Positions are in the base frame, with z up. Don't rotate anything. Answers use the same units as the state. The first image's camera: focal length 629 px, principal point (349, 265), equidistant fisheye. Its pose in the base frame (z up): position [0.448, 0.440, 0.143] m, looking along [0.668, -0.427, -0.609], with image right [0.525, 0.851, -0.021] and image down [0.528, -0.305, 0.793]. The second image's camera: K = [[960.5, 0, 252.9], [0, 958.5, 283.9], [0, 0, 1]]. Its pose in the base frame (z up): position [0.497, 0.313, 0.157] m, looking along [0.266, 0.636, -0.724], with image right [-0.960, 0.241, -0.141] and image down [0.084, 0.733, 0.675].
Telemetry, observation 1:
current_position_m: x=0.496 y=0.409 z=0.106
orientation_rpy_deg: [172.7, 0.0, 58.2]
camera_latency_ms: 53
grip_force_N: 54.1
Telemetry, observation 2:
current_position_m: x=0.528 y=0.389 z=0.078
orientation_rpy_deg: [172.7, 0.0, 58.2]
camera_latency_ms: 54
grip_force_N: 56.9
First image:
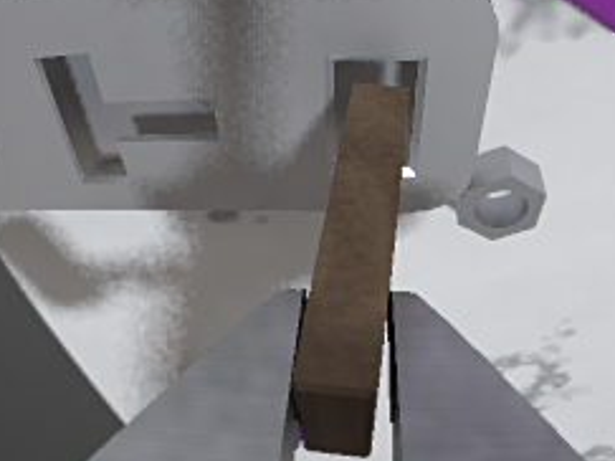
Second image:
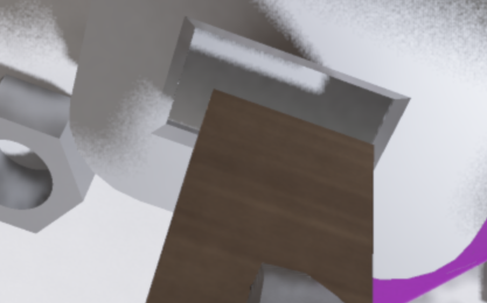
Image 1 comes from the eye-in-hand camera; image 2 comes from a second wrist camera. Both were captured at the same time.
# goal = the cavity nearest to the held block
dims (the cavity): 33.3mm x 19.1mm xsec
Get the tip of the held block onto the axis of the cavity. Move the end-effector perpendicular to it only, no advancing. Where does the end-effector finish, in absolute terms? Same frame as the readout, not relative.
x=0.529 y=0.387 z=0.078
